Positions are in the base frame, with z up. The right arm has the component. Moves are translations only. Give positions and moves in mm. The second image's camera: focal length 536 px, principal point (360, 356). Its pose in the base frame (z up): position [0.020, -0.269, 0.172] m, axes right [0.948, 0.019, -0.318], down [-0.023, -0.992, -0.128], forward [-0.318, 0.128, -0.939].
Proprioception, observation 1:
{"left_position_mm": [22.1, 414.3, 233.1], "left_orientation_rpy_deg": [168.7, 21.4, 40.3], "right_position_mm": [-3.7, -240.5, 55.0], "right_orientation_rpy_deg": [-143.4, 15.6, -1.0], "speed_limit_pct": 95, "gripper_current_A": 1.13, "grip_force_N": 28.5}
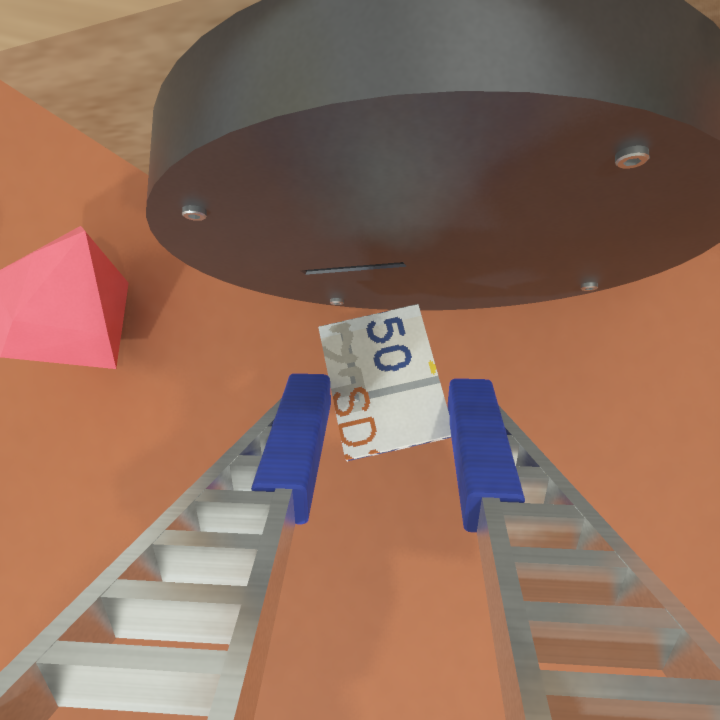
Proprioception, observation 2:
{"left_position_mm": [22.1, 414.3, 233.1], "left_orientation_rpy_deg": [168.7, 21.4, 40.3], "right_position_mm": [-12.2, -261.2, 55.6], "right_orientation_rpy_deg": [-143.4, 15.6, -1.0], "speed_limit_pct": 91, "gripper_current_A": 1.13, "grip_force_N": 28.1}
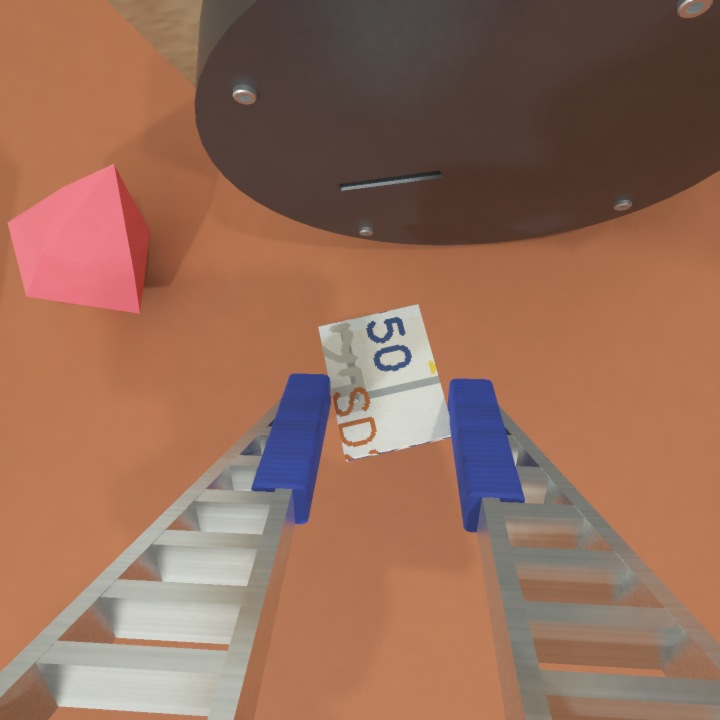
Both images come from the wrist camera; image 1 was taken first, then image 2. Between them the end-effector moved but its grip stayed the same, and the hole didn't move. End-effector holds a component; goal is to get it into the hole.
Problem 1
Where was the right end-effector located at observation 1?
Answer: [-3.7, -240.5, 55.0]
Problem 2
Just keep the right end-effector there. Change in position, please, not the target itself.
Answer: [0.0, 0.0, 0.0]
